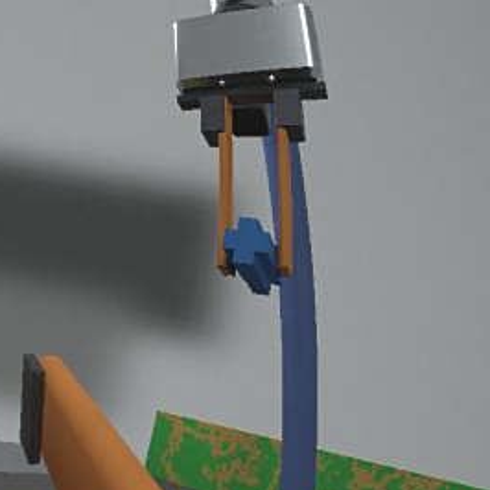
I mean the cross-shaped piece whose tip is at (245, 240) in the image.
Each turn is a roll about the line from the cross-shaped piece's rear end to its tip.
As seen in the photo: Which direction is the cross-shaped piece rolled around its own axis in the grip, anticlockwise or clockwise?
Clockwise

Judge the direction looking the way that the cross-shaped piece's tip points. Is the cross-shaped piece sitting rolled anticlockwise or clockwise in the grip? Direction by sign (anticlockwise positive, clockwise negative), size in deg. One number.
+6

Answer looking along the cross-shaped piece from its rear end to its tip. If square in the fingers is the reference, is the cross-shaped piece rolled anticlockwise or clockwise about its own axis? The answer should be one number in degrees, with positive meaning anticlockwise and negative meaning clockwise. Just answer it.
+6

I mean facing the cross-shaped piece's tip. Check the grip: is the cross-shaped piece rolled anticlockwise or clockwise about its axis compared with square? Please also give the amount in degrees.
Clockwise, 6°
